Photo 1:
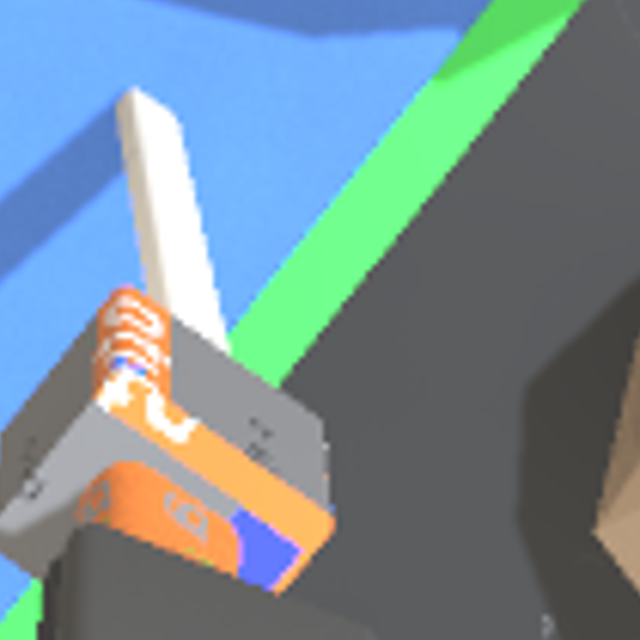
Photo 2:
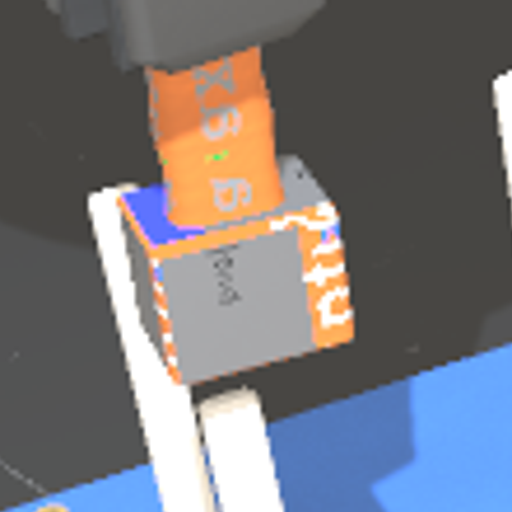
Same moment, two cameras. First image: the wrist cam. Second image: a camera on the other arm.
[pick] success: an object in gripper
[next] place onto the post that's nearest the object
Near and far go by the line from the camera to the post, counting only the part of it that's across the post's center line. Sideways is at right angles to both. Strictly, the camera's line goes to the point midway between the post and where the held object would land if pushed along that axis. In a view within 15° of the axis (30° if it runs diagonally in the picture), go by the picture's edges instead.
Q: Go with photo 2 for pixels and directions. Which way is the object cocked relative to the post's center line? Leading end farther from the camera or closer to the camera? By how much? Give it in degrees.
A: closer, 4°
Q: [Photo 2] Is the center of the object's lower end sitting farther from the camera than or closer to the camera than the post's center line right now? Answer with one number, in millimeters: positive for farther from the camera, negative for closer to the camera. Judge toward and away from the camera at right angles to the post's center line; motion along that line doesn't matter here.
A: 1.6
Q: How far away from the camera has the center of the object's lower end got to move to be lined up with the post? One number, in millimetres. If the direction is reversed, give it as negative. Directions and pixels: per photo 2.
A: -1.6
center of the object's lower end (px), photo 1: (160, 432)
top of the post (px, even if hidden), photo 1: (203, 407)
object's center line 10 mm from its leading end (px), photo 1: (159, 510)
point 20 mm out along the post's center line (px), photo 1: (233, 559)
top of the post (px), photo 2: (226, 397)
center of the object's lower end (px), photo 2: (246, 330)
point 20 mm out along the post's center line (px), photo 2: (183, 207)
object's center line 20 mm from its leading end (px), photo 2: (213, 128)
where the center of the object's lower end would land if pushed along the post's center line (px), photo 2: (257, 380)
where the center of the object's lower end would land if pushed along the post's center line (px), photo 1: (154, 394)
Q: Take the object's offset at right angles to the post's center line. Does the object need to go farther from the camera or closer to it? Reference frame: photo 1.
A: Farther from the camera, by 1.5 mm.
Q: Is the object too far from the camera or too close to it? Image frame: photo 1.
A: Too close to the camera, by 1.5 mm.
